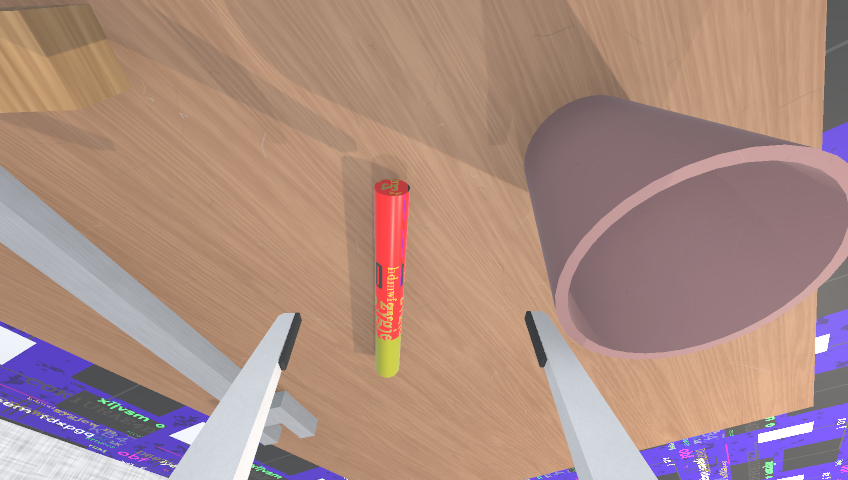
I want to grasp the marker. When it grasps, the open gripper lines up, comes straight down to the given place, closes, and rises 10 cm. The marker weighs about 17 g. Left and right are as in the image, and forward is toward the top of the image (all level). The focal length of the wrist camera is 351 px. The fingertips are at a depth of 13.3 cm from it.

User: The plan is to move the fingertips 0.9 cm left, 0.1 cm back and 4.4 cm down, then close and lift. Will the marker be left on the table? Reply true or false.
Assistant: true

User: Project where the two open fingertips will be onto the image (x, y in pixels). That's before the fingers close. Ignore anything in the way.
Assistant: [306, 245] and [483, 245]

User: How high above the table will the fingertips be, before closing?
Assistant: 1.5 cm

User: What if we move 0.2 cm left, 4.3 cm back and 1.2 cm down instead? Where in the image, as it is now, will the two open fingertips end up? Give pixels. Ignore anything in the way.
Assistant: [322, 356] and [499, 354]

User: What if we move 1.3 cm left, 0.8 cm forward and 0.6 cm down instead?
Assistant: [266, 290] and [490, 288]

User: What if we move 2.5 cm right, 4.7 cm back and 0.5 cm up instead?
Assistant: [377, 392] and [564, 390]
